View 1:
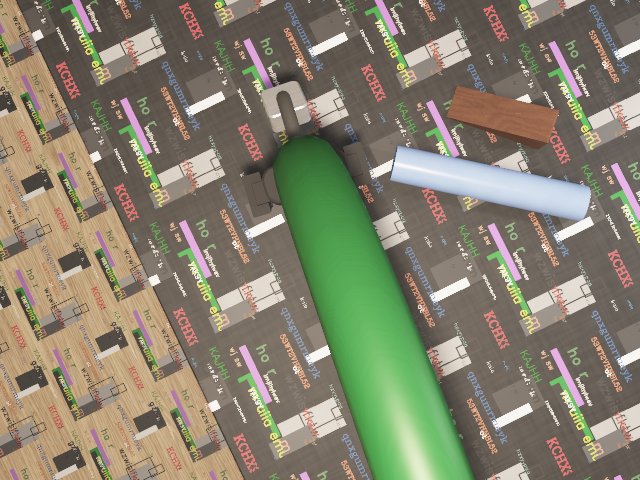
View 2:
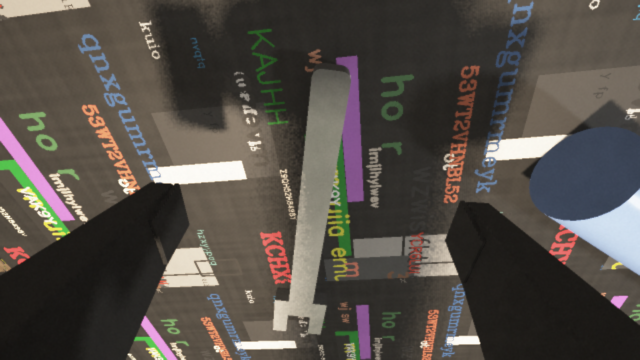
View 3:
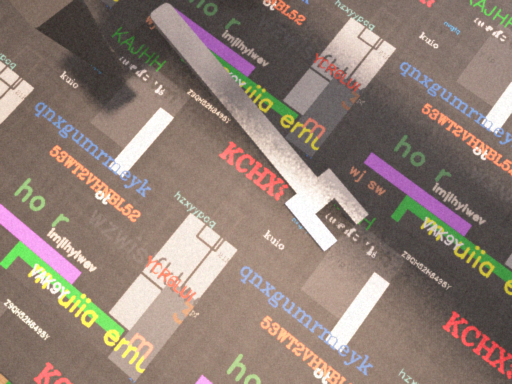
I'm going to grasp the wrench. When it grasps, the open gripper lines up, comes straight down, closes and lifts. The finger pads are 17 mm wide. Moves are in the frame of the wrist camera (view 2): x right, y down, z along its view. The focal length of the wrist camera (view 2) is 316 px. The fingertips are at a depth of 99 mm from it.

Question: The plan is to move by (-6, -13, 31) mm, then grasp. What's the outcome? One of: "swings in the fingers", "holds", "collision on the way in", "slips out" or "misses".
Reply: misses

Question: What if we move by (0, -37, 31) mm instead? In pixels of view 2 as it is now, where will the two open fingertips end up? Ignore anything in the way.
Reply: (217, 109) and (420, 121)

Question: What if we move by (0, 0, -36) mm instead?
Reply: (106, 218) and (528, 244)

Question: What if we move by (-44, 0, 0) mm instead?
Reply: (45, 204) and (311, 221)

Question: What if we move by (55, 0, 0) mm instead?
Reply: (361, 204) and (627, 221)

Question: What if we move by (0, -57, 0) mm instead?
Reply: (185, 24) and (451, 40)

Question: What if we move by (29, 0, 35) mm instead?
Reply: (287, 198) and (484, 210)
